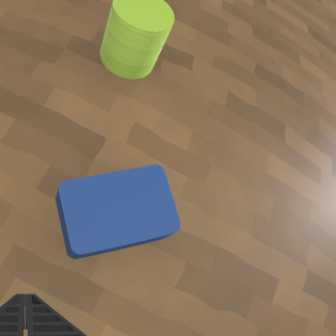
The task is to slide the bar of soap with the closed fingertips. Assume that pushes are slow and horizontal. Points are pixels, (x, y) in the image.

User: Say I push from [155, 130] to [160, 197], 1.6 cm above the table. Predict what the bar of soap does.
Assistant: It slides, and turns clockwise by about 30° (seen from above).
